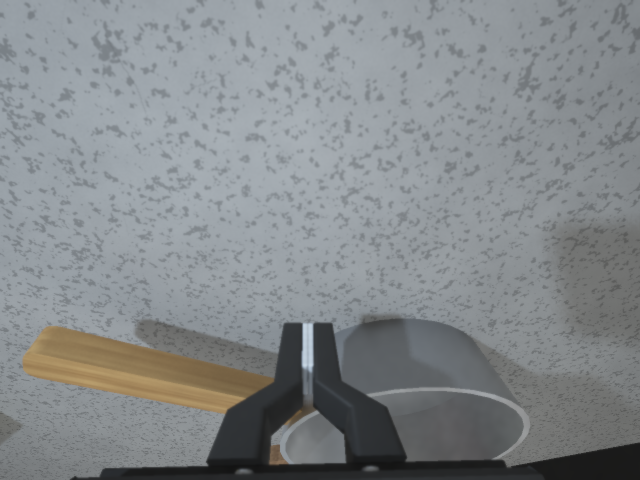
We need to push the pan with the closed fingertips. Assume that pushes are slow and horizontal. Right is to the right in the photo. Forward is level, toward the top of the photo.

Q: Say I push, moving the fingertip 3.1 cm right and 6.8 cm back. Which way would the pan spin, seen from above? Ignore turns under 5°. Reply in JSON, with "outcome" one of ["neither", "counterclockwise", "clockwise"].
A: {"outcome": "neither"}

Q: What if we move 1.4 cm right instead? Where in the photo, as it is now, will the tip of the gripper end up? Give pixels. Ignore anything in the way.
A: (340, 337)

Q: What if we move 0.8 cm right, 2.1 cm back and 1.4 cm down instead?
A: (325, 338)
